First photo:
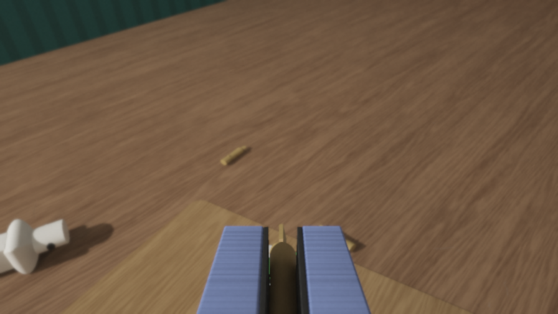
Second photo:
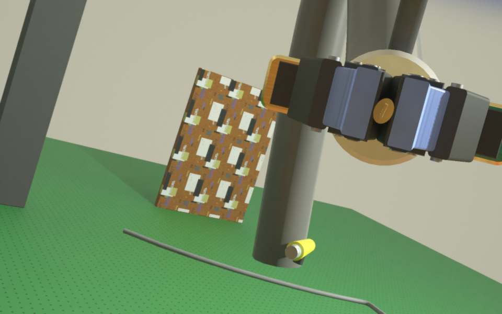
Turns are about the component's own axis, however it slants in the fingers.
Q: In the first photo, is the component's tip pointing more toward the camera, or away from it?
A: away
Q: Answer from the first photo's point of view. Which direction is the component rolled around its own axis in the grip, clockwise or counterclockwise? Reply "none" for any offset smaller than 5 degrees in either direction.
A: counterclockwise
